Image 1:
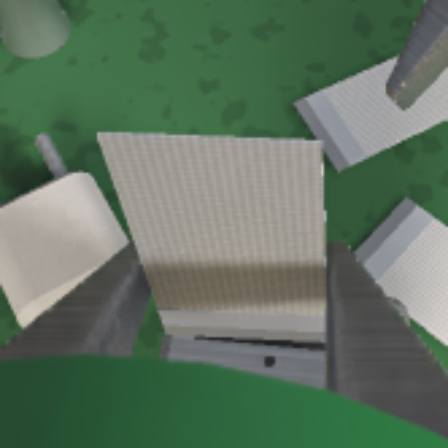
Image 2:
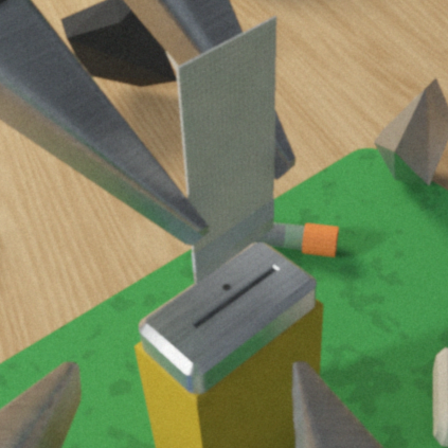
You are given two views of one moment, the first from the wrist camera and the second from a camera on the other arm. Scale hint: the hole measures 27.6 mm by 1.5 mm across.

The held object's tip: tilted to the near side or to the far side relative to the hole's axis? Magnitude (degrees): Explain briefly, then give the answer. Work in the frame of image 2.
Tip at [235, 254]
50 mm back along its center line: [230, 81]
If it were straight, that would be at [225, 81]
The difference has a component of 0.5 px to the near side
At about 2.71 px/mm, that's 0.5 / 2.71 = 0.2 mm
Its tail end leans asin(0.2 / 50) = 0° that way
Answer: 0°
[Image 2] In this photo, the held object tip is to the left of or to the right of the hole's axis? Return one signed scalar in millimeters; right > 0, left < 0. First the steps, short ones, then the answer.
Tip at [235, 254], hole at [236, 295]
Gap along the axis ≈ 9.9 mm
Pushed straight in, it lands at [237, 281]
Its miss has a component of 1.4 px right
Scale that way ≈ 3.94 px/mm
Offset = 1.4 / 3.94 = 0.4 mm
Answer: +0.4
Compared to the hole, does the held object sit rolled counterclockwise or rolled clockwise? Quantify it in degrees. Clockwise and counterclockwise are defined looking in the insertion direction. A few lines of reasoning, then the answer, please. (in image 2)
Across its tip, its midline runs from [196, 282] to [271, 227]
Matched to the hole, that would run from [194, 281] to [273, 228]
So it's rolled about 2° counterclockwise
Answer: counterclockwise, 2°
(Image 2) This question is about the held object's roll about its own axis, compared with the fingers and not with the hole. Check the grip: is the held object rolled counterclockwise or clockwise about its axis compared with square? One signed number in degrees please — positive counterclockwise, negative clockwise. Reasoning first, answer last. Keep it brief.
Across its tip, its midline runs from [196, 282] to [271, 227]
Square in the fingers, that would run from [198, 284] to [269, 226]
So it's rolled about 3° clockwise
Answer: -3
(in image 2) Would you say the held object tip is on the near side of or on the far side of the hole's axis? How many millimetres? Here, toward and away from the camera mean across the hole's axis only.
far side, 4.8 mm
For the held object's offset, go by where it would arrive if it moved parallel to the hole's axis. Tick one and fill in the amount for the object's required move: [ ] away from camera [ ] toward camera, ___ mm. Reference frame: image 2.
Toward camera, 4.8 mm
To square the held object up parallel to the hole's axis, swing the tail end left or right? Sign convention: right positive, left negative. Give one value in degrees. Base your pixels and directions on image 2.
-1
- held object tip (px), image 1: [247, 336]
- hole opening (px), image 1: [272, 340]
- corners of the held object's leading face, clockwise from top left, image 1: [169, 330], [326, 337], [326, 342], [168, 334]
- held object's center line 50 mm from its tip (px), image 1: [217, 178]
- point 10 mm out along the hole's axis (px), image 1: [269, 318]
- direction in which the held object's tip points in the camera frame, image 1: [0.01, 0.61, 0.79]
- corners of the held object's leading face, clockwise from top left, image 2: [195, 281], [270, 226], [273, 228], [197, 283]
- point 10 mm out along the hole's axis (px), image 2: [234, 268]
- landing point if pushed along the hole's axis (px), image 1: [250, 358]
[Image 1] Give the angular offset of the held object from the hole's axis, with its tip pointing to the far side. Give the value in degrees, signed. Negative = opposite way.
-1
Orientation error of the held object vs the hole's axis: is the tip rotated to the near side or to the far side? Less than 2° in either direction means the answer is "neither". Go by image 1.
neither
